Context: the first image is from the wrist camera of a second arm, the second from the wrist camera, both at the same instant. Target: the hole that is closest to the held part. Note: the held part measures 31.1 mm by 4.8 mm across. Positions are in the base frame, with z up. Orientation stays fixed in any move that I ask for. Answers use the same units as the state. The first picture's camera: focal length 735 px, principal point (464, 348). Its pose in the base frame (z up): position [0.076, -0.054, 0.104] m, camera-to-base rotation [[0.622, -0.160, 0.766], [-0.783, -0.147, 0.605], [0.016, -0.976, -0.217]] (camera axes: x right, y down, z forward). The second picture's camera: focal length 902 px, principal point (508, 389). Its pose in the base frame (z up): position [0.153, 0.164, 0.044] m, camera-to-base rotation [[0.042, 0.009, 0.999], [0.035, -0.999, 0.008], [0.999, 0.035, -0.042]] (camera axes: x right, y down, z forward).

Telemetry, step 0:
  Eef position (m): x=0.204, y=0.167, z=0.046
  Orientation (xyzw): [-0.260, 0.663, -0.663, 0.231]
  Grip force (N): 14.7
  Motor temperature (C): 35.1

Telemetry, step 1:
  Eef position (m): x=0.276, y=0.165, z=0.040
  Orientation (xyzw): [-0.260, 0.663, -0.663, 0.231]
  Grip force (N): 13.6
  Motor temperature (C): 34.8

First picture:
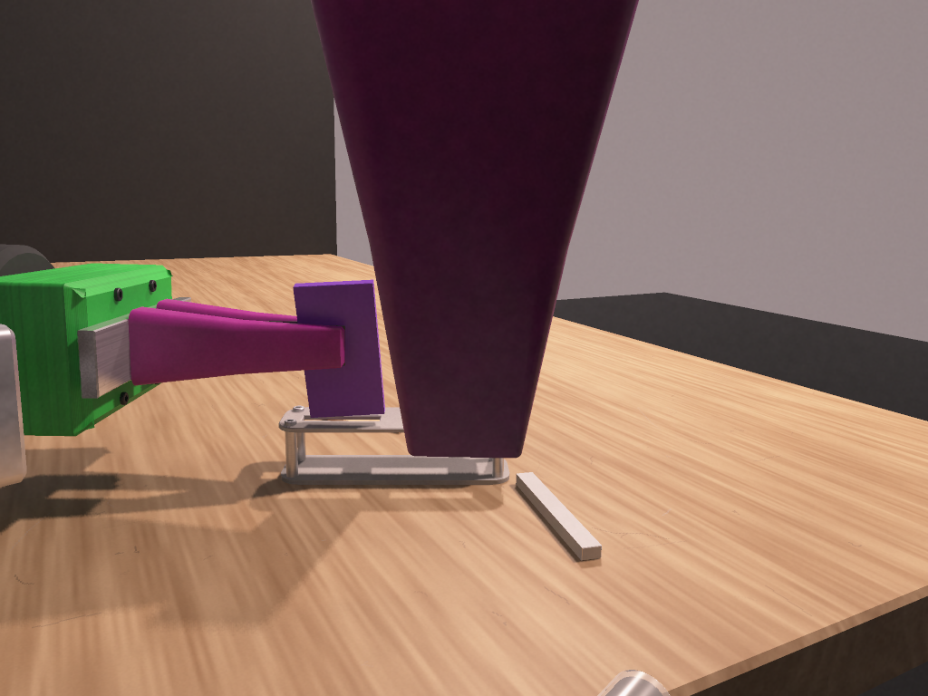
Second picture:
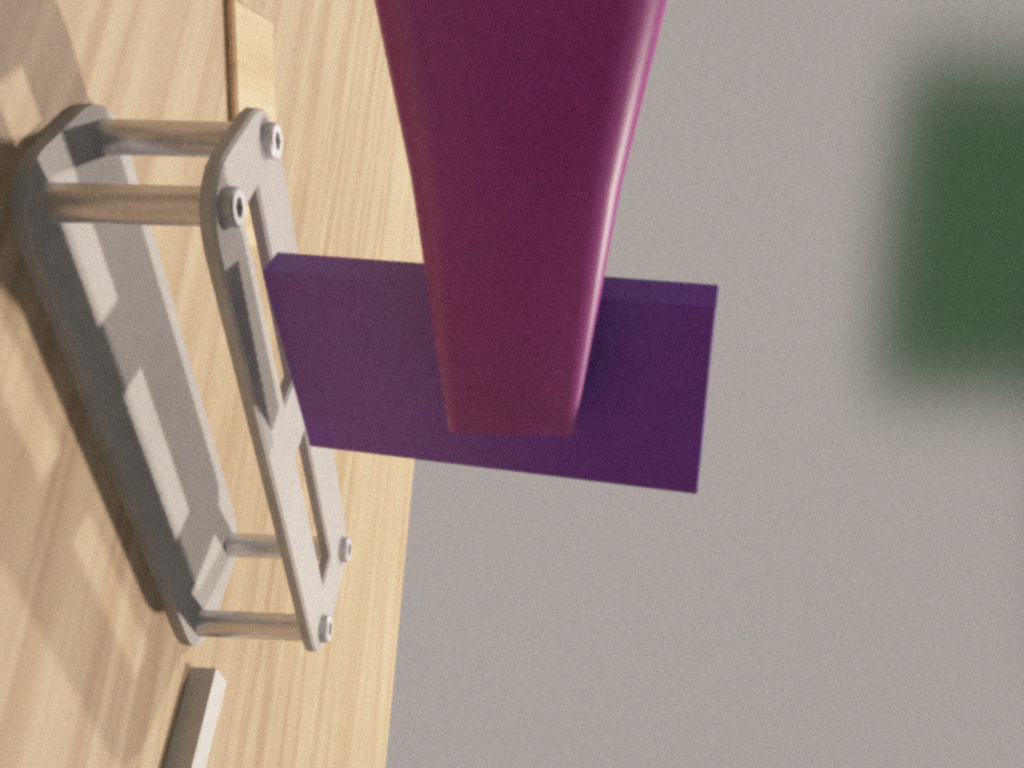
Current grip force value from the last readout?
13.6 N
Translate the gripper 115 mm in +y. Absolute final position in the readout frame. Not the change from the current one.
x=0.276, y=0.280, z=0.040
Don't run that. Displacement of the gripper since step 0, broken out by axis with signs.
x=0.072, y=-0.002, z=-0.006
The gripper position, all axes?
x=0.276, y=0.165, z=0.040
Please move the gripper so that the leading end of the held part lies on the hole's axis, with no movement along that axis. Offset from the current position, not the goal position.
x=0.003, y=0.008, z=0.000
